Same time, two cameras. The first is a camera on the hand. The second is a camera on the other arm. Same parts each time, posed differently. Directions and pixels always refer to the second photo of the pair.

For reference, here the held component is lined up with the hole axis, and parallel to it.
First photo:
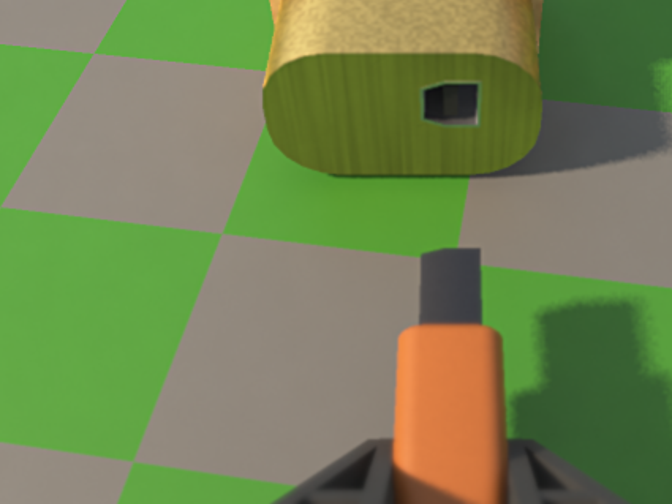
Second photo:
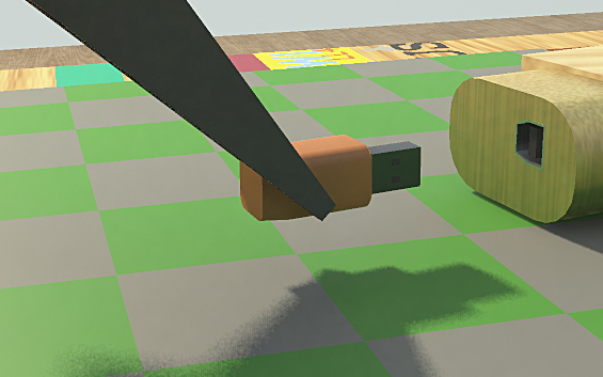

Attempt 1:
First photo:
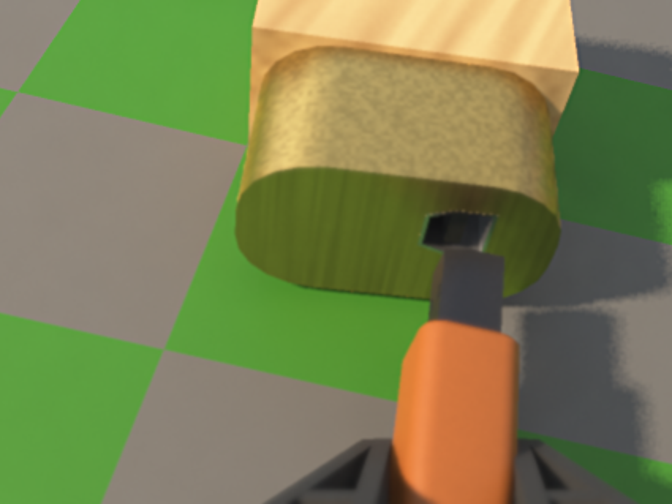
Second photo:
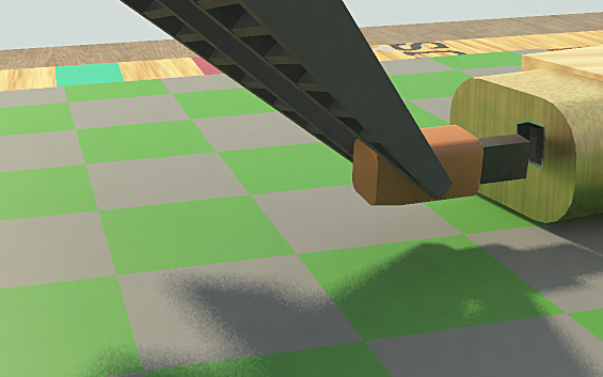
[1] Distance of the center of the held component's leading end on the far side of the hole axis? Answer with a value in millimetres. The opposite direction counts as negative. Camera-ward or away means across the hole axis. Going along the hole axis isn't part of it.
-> -1.1

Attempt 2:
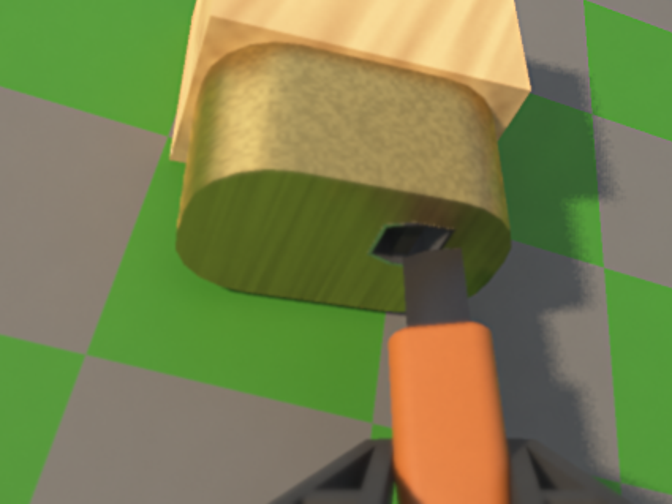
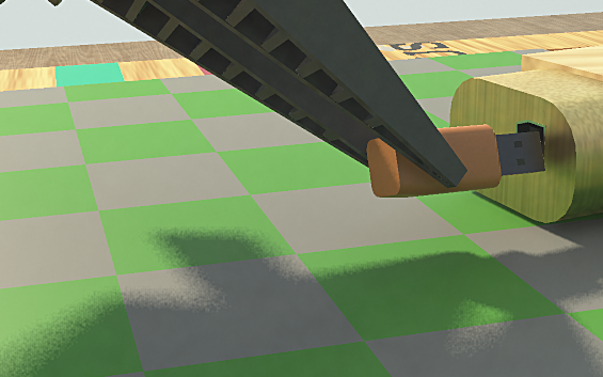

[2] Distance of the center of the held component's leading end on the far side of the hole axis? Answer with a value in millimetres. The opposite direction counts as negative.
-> -2.8
